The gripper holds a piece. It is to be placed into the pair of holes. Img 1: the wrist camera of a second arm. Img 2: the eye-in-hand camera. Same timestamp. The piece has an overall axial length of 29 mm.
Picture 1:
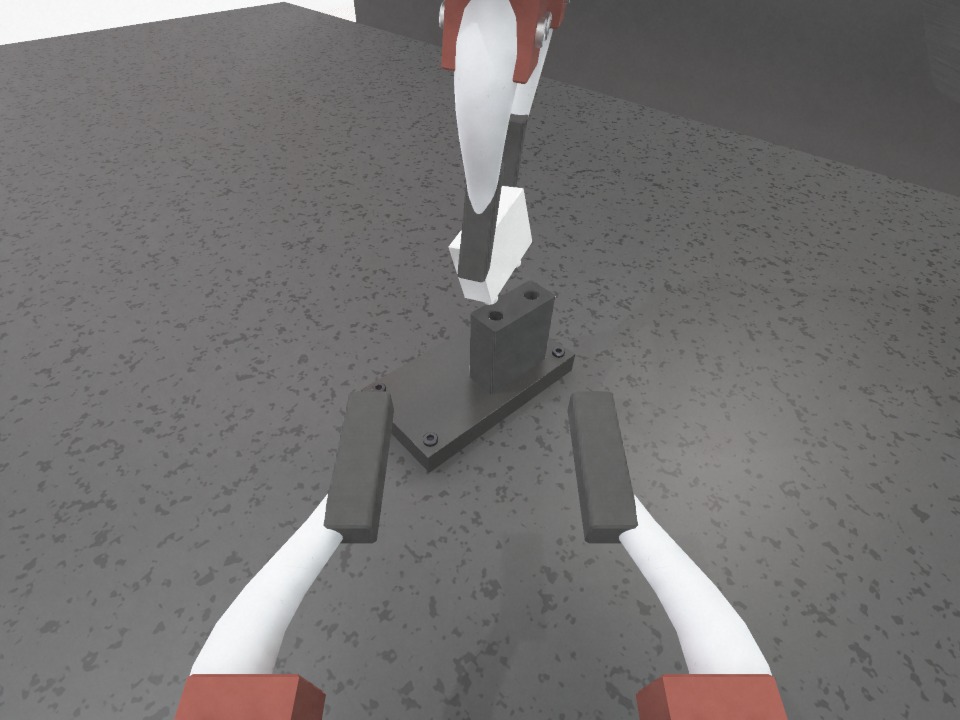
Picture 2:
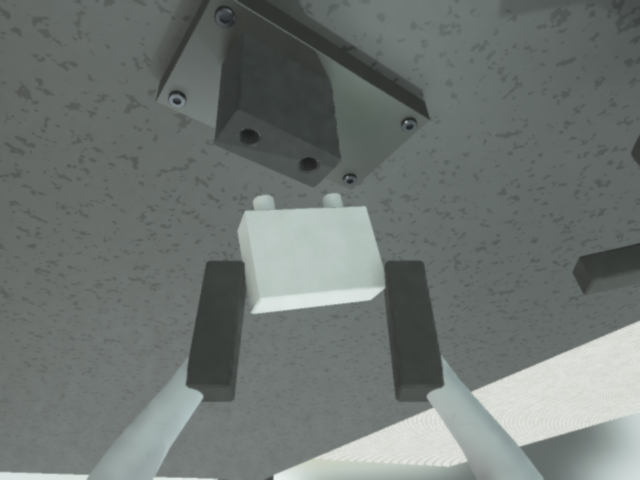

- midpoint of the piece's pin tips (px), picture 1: [502, 282]
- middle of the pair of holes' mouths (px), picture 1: [514, 304]
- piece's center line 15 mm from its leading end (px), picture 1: [495, 250]
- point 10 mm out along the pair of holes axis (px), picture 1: [515, 283]
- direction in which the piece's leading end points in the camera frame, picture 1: [0.21, 0.61, 0.76]
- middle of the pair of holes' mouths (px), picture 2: [279, 152]
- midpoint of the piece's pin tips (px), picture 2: [297, 197]
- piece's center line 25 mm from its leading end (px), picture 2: [316, 283]
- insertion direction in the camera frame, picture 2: [-0.06, -0.81, 0.58]
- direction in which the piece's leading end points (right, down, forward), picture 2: [-0.21, -0.90, 0.39]
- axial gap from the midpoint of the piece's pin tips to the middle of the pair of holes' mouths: 13.0 mm
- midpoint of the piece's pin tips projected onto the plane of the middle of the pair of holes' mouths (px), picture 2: [296, 163]
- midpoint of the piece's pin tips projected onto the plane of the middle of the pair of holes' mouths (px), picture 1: [500, 309]
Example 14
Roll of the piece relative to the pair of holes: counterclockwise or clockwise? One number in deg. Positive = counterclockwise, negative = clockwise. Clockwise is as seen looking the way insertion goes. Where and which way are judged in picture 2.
19
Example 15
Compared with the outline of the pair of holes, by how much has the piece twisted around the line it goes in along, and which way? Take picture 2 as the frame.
Anticlockwise, 19°.
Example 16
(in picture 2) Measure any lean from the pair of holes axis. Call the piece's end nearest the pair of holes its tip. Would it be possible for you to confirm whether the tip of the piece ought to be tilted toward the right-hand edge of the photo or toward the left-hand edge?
It ought to be tilted toward the right-hand edge.
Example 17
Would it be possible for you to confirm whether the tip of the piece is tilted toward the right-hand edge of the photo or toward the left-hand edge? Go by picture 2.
It is tilted toward the left-hand edge.
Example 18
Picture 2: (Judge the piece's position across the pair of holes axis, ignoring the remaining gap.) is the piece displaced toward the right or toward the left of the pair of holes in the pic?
toward the right
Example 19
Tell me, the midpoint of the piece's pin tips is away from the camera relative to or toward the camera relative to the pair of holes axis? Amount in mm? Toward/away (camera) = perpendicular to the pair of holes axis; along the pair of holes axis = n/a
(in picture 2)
away, 4.3 mm
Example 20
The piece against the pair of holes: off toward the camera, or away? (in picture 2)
away
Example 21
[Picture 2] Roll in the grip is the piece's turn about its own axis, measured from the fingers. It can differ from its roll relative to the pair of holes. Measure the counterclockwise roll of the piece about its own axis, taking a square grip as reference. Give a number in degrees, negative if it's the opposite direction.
-18
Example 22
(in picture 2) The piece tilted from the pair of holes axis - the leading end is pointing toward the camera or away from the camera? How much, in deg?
toward, 12°
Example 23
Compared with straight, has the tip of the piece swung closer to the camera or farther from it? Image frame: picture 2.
closer
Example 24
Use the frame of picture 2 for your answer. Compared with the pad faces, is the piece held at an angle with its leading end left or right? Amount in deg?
left, 12°
